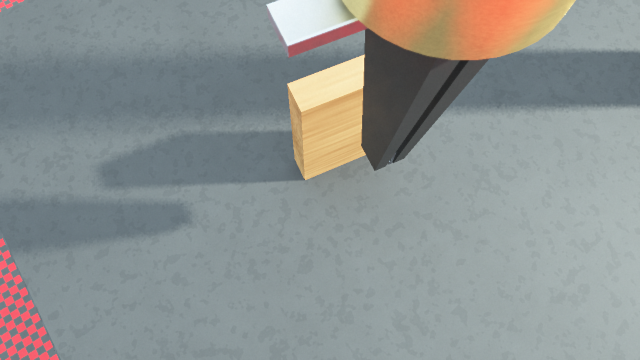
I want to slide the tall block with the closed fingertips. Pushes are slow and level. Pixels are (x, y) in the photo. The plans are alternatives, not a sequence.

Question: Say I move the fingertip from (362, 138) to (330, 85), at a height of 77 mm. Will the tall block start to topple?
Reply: Yes

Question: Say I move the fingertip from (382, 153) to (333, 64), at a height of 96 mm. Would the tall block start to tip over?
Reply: Yes.
